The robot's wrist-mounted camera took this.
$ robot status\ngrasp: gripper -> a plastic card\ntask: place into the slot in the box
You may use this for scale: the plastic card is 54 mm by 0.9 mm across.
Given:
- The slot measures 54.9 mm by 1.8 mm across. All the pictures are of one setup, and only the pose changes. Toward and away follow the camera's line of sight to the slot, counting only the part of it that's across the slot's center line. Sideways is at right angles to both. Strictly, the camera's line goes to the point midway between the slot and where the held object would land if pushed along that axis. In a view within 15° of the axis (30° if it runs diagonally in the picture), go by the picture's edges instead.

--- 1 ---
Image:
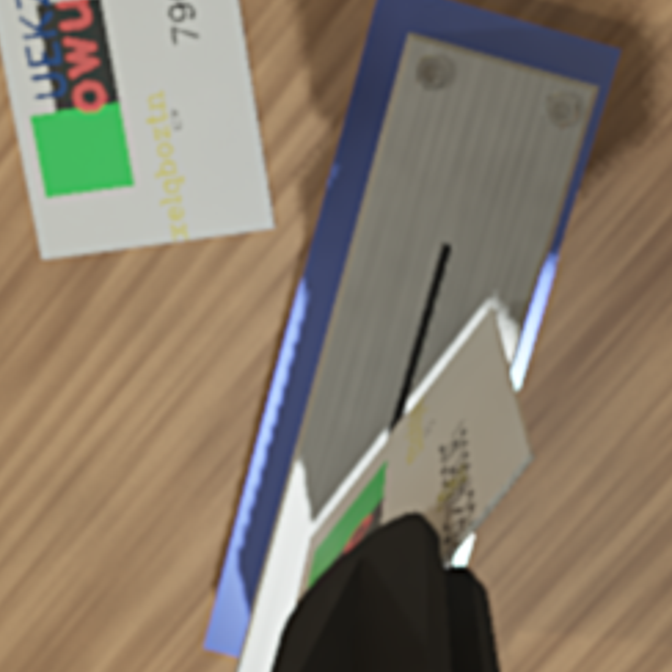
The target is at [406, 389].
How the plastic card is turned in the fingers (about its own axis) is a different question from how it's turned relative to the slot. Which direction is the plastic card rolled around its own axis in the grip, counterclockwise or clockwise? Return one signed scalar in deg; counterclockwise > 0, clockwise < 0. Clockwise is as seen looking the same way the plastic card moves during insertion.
14
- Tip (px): [400, 424]
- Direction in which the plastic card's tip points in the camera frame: [0.00, -0.21, 0.98]

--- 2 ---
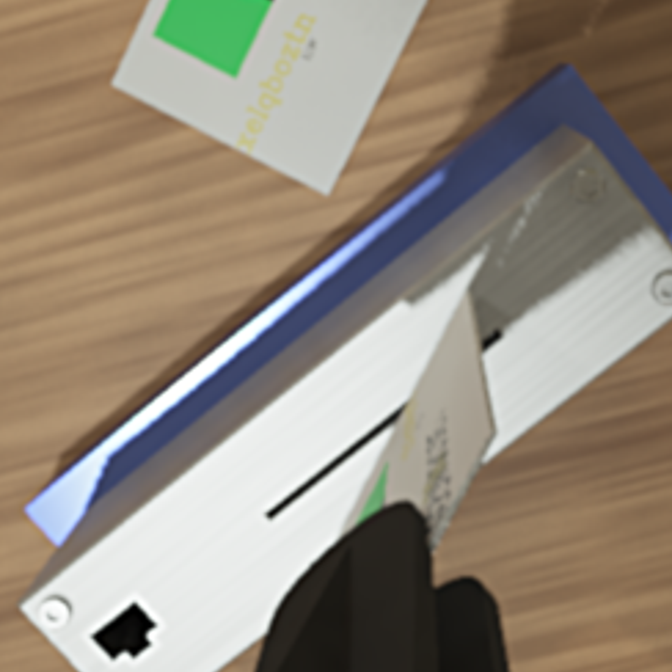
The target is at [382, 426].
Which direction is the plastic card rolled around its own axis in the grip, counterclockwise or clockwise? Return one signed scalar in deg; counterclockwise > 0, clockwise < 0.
24
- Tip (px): [399, 423]
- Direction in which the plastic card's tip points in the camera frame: [0.00, -0.21, 0.98]

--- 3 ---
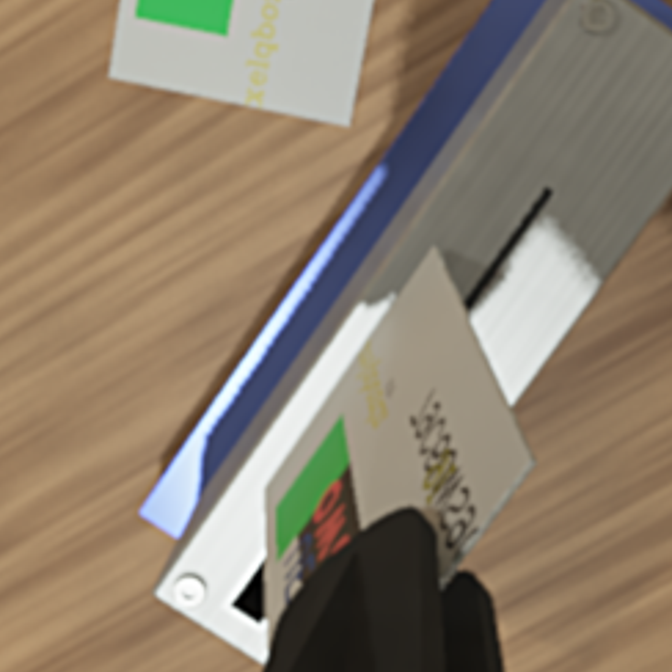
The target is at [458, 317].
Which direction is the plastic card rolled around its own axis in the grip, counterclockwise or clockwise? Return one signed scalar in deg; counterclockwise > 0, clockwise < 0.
16
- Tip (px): [348, 370]
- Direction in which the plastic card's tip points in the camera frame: [-0.12, -0.33, 0.94]

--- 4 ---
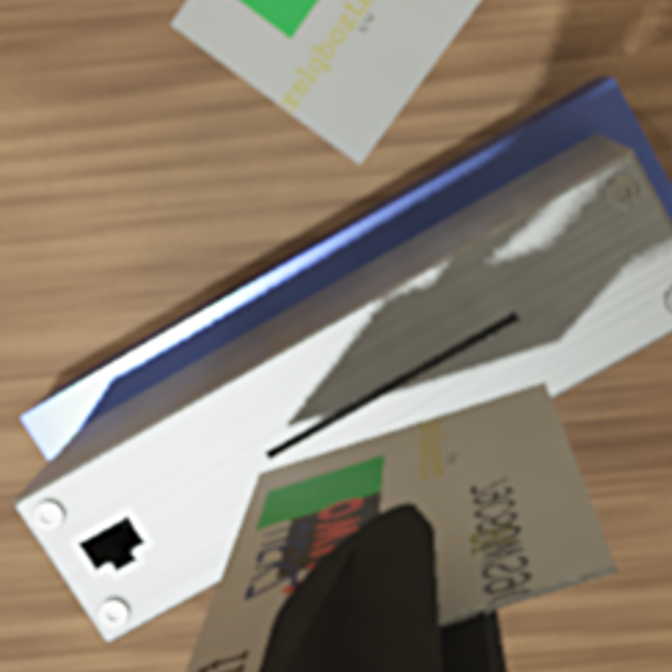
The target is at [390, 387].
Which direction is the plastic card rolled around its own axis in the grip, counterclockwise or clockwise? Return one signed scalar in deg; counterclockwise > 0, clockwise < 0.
-21
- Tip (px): [401, 428]
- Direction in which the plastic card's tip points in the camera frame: [0.00, -0.20, 0.98]

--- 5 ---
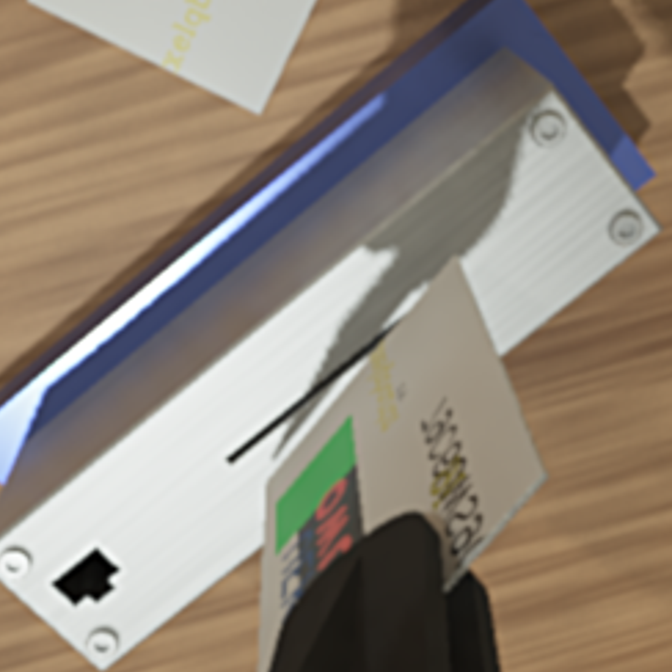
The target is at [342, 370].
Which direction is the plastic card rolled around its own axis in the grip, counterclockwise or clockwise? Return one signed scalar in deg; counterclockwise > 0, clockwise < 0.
12
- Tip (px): [359, 371]
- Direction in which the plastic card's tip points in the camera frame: [-0.09, -0.33, 0.94]

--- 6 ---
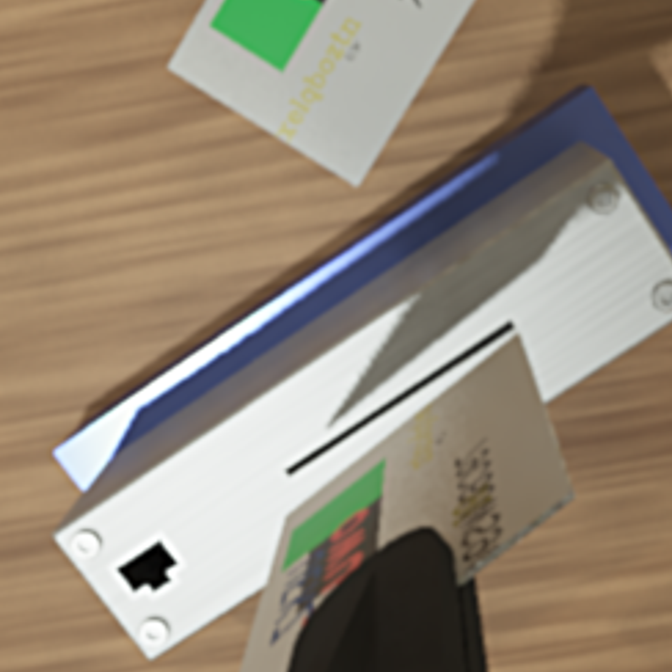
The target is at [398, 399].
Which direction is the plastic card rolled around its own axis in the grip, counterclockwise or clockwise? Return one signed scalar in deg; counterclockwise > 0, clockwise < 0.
0
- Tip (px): [401, 426]
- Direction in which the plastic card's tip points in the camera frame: [0.00, -0.21, 0.98]

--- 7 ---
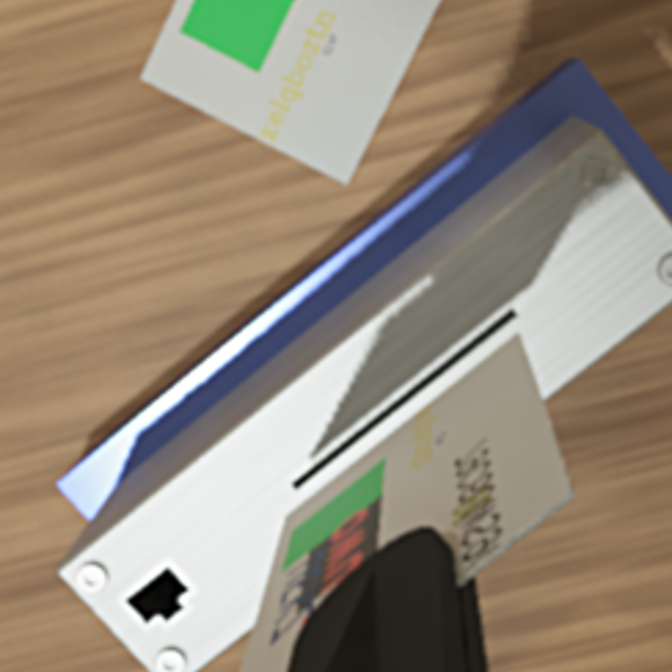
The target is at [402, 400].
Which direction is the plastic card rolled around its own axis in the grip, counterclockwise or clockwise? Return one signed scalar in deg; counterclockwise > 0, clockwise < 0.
0
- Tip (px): [401, 426]
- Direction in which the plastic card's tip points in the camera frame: [0.00, -0.21, 0.98]

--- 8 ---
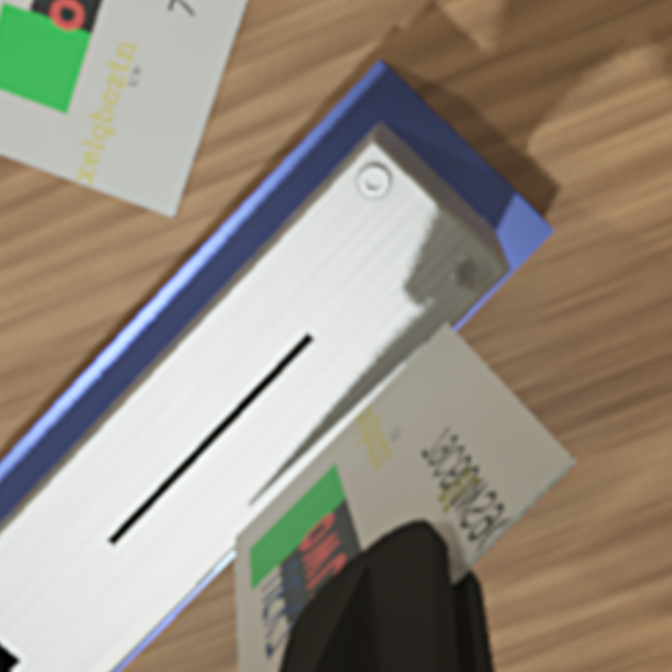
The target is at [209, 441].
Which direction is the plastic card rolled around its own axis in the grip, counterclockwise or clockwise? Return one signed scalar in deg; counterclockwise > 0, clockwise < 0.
5
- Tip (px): [341, 431]
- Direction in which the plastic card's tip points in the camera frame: [-0.15, -0.18, 0.97]
